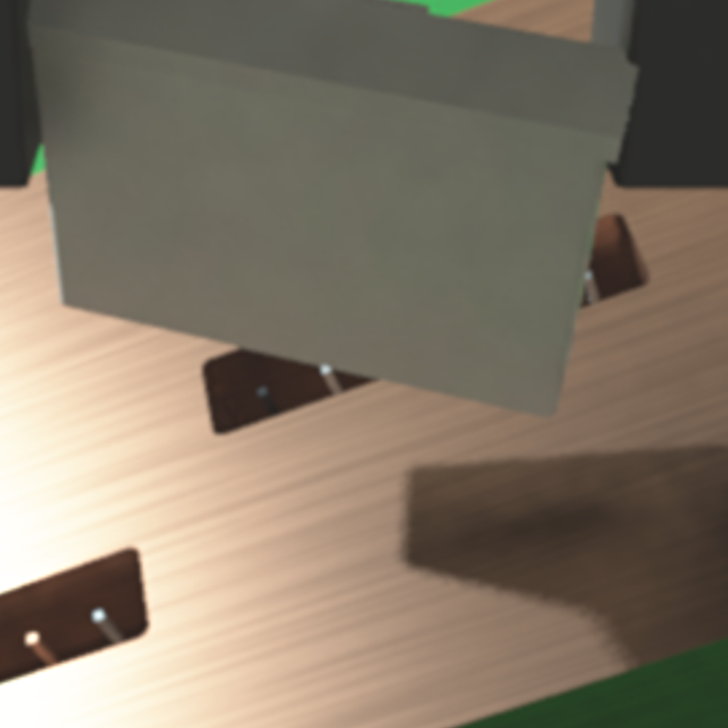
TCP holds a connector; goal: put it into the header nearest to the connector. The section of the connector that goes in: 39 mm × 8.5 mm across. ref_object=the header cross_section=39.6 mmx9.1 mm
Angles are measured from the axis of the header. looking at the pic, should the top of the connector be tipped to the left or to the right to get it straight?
left
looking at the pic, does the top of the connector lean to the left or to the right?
right
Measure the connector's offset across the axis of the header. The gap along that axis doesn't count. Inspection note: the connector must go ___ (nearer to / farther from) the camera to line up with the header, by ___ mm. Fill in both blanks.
Farther from, 9 mm
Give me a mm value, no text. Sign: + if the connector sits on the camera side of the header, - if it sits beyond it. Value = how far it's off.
9
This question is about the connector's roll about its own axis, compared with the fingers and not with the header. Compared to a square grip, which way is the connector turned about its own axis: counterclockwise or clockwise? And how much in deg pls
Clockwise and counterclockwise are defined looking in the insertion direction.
Clockwise, 17°
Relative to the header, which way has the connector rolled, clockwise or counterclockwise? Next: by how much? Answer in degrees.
Clockwise, 26°
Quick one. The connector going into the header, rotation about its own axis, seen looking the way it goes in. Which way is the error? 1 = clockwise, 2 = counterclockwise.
1
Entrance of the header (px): (418, 323)
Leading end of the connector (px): (312, 323)
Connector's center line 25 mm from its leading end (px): (322, 68)
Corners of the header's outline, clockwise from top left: (199, 361), (620, 209), (654, 283), (213, 439)
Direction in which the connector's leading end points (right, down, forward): [0.00, 0.71, 0.70]
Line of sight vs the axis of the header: 41°
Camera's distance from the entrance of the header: 14.9 cm
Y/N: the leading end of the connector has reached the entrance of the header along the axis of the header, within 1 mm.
No
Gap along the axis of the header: 1.5 cm
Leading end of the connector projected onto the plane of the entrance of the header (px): (368, 433)
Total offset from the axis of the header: 1.2 cm
